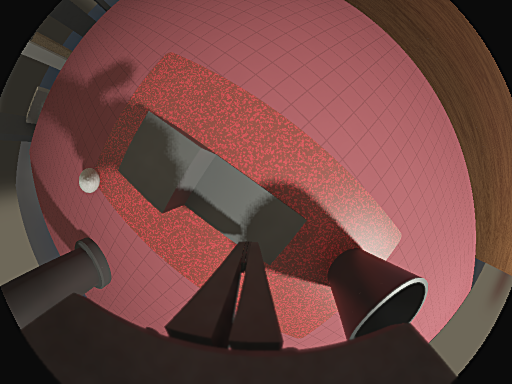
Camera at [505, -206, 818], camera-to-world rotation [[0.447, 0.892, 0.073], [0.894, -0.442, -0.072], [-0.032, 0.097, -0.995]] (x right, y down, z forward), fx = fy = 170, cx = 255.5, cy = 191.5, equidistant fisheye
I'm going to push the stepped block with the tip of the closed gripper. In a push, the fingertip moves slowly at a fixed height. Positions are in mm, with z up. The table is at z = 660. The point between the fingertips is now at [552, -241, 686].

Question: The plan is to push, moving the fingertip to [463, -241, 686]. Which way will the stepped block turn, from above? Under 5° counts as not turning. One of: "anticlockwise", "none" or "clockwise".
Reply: anticlockwise

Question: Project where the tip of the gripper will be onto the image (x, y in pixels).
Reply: [199, 149]

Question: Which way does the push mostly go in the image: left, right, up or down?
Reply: up

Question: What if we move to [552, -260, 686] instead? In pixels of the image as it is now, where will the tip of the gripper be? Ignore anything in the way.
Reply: [229, 253]
